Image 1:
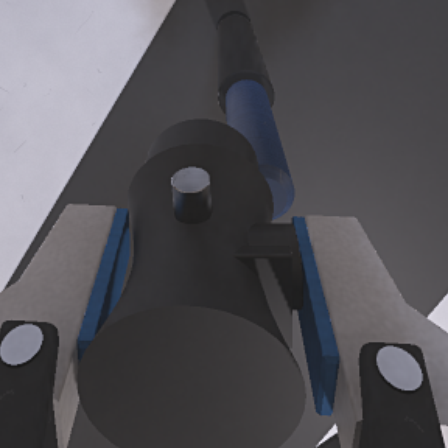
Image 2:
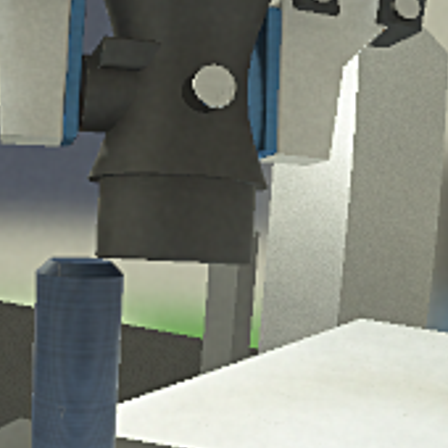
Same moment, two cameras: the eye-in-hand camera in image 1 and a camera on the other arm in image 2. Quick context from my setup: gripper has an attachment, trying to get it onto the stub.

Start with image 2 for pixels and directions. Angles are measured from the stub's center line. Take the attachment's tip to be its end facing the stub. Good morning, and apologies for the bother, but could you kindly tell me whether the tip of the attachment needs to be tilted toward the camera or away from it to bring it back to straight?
Away

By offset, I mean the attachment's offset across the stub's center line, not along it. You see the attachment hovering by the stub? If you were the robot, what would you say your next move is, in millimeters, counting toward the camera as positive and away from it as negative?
-5.2 mm

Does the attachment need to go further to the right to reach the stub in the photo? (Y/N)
N

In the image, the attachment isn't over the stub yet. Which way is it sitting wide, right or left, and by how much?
Right, 14.1 mm
